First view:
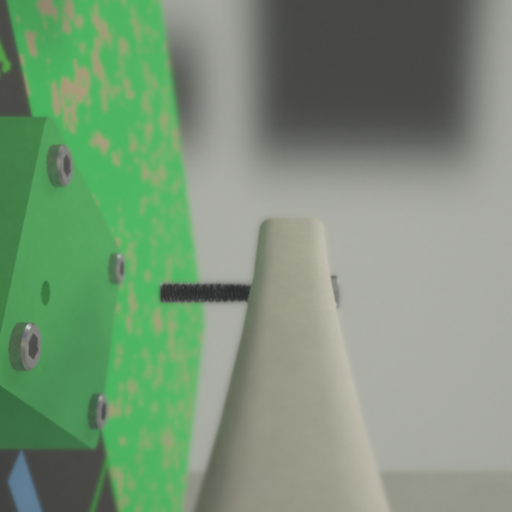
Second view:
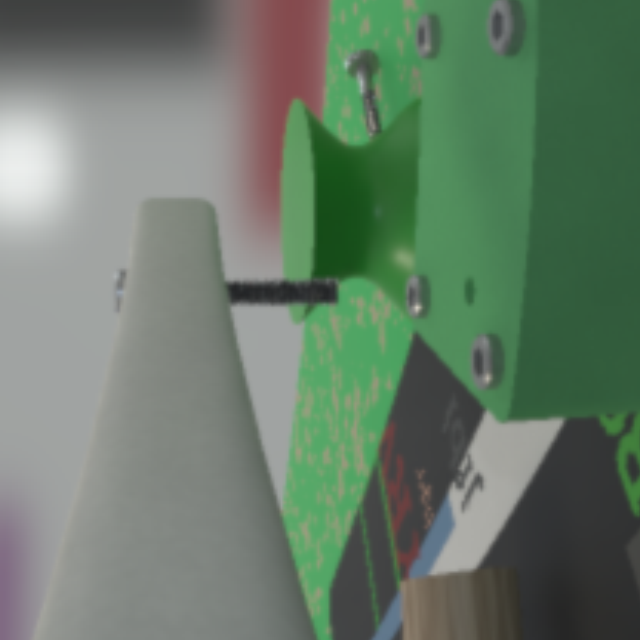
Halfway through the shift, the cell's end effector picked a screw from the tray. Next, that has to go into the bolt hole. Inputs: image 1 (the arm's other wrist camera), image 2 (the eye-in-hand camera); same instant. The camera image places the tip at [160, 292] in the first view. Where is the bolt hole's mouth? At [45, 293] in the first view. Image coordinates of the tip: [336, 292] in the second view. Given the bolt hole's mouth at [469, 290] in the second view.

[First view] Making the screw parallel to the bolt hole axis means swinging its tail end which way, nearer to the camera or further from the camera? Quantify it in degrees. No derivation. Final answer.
0 deg
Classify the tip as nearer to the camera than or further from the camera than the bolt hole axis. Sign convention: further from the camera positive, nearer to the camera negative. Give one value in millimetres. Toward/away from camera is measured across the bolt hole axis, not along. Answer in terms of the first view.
0.1
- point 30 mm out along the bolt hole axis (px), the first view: [271, 293]
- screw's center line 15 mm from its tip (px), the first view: [273, 292]
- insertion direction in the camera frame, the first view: [-1.00, 0.00, 0.00]
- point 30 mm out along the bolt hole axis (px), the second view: [200, 293]
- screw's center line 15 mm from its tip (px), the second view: [197, 292]
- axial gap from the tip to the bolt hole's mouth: 15.3 mm
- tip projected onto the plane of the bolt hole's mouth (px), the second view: [469, 290]
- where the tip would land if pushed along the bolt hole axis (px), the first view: [45, 292]
